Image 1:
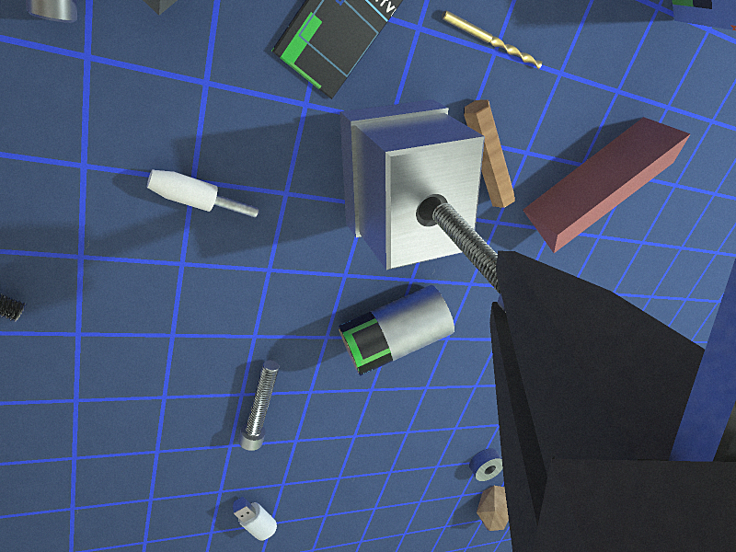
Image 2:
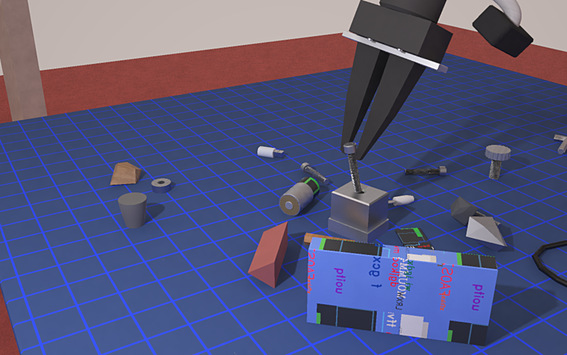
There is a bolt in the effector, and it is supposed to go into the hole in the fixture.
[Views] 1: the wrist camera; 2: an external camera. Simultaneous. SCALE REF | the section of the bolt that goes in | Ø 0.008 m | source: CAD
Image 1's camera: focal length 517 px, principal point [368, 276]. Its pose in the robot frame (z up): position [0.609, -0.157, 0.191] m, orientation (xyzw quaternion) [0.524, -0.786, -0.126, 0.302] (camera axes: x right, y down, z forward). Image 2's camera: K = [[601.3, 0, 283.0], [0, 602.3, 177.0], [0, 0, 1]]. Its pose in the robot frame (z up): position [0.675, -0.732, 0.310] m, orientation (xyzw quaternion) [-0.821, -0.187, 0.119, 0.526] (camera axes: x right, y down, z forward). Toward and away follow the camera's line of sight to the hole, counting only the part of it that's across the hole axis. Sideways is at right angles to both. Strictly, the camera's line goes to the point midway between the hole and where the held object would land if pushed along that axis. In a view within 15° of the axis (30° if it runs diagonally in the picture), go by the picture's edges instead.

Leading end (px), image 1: [441, 211]
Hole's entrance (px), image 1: [432, 210]
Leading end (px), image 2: [357, 191]
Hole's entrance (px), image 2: [360, 191]
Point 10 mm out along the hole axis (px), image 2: [360, 182]
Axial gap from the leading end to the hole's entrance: 1 mm
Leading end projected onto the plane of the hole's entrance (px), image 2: [357, 191]
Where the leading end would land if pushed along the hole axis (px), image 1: [440, 210]
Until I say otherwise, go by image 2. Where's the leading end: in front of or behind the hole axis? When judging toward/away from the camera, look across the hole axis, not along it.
In front
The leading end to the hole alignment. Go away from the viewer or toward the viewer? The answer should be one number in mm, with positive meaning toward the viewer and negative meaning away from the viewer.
-2
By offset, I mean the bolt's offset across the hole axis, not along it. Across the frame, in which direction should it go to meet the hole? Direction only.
right
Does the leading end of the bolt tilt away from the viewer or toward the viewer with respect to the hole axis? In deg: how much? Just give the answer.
Toward, 1 deg
